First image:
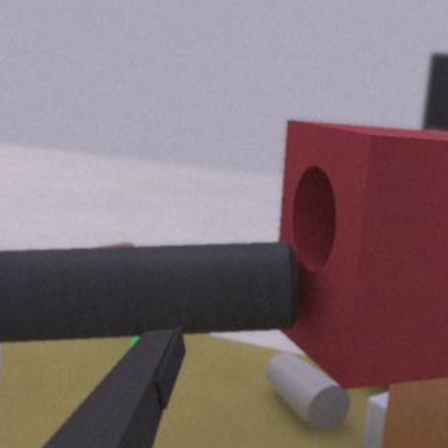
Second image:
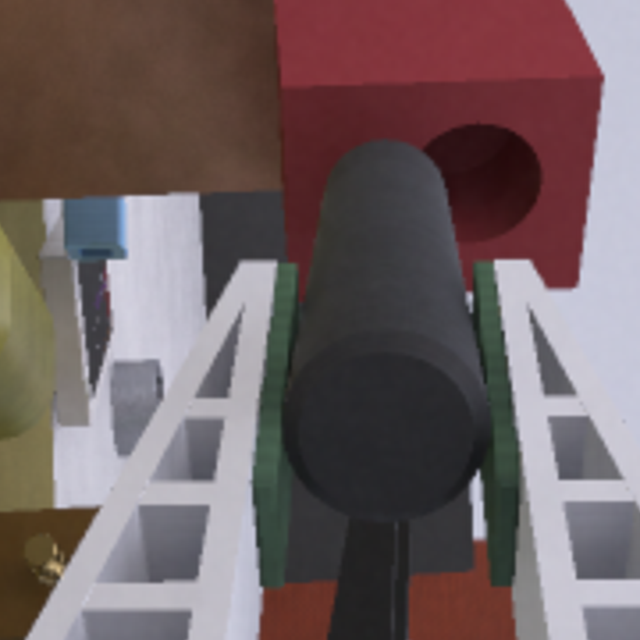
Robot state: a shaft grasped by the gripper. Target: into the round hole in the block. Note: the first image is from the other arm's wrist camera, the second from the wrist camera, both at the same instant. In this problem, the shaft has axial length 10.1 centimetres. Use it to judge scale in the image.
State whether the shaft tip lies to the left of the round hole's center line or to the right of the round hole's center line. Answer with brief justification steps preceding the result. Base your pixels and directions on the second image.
Leading end at (385, 197), round hole at (473, 185)
Gap along the axis ≈ 2.9 mm
Pushed straight in, it lands at (383, 189)
Its miss has a component of 88.7 px to the left
Scale that way ≈ 5.87 px/mm
Offset = 88.7 / 5.87 = 15.1 mm
So: left
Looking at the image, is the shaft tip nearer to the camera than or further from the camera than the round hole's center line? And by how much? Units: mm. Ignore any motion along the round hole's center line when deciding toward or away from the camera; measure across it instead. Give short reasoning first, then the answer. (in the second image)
The second image: leading end at (385, 197), round hole at (473, 185)
The first image: leading end at (295, 285), round hole at (312, 219)
Let g be the gap along the axis, d the offset away from the second image's camera, and s the offset to the right in the second image
s ≈ -15.1 mm
In the second image it looks -2.3 mm out along the axis: 0.53 g + 0.84 d + 0.05 s = -2.3
In the first image it looks 3.9 mm out along the axis: 0.91 g - 0.42 d + 0.02 s = 3.9
Solving: g = 2.9 mm, d = -3.7 mm
So: 3.7 mm nearer
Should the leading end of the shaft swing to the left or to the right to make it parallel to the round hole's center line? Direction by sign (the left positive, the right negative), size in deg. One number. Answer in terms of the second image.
1
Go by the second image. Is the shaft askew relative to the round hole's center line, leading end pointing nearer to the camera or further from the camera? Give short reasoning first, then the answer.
Leading end at (385, 197)
50 mm back along its center line: (385, 283)
If it were straight, that would be at (421, 386)
The difference has a component of 95.9 px nearer to the camera
At about 5.82 px/mm, that's 95.9 / 5.82 = 16.5 mm
Its rear end leans asin(16.5 / 50) = 19° that way, so its leading end points further from the camera
So: further
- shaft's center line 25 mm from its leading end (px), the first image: (185, 289)
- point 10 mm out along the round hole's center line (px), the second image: (483, 216)
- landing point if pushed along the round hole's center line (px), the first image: (307, 284)
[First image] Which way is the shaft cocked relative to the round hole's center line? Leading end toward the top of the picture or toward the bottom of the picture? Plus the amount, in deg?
1° up
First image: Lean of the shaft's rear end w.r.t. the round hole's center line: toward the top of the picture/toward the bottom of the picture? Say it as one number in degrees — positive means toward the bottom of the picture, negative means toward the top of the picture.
1
